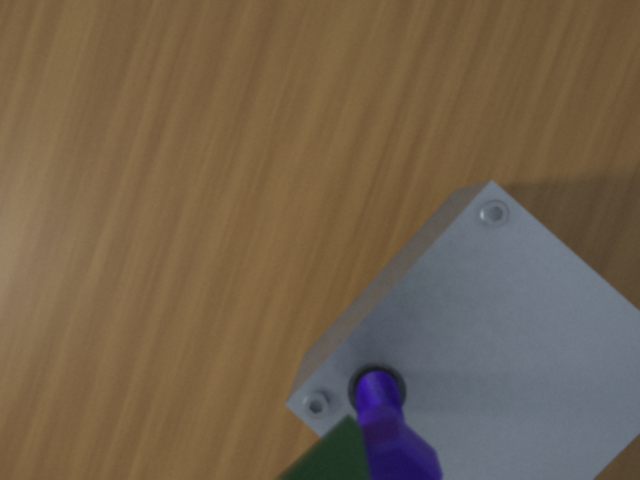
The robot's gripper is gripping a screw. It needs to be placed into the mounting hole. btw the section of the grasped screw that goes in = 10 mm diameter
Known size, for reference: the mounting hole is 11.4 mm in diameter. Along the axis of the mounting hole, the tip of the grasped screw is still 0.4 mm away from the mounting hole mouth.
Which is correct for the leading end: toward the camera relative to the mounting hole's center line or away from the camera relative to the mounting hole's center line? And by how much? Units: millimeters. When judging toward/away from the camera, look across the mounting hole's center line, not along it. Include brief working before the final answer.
Leading end at (377, 390), mounting hole at (376, 391)
Gap along the axis ≈ 0.4 mm
Pushed straight in, it lands at (377, 390)
Its miss has a component of 1.5 px toward the camera
Scale that way ≈ 4.19 px/mm
Offset = 1.5 / 4.19 = 0.4 mm
Answer: 0.4 mm toward

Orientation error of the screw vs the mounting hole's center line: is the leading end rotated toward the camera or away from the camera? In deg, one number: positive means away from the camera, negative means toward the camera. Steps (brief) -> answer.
Leading end at (377, 390)
30 mm back along its center line: (384, 457)
If it were straight, that would be at (384, 448)
The difference has a component of 9.3 px away from the camera
At about 5.56 px/mm, that's 9.3 / 5.56 = 1.7 mm
Its back end leans asin(1.7 / 30) = 3° that way, so its leading end points toward the camera
Answer: -3

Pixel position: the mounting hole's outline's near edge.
(374, 367)

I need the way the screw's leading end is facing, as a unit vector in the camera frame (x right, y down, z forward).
[0.07, -0.10, 0.99]
